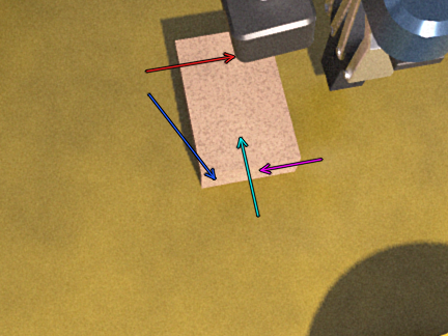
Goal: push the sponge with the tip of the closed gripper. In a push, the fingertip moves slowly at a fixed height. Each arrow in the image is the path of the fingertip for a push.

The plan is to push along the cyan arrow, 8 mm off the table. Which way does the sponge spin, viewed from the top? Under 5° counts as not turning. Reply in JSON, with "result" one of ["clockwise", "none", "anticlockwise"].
{"result": "none"}
